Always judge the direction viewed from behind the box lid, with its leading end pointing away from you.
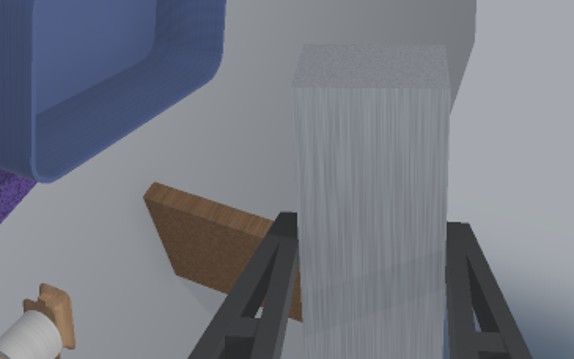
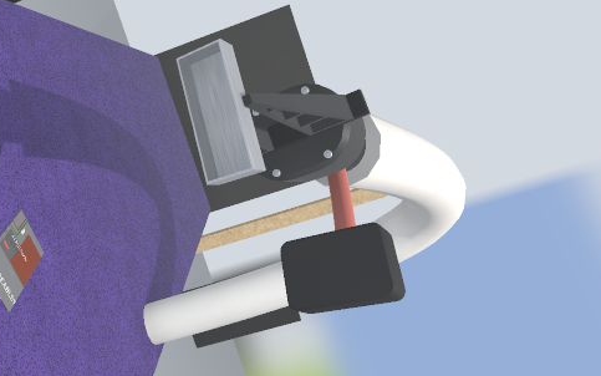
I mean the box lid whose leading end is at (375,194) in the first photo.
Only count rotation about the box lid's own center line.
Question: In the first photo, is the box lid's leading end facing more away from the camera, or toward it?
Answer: away
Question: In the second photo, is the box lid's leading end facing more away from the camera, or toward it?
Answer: toward
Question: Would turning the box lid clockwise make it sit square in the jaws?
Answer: yes
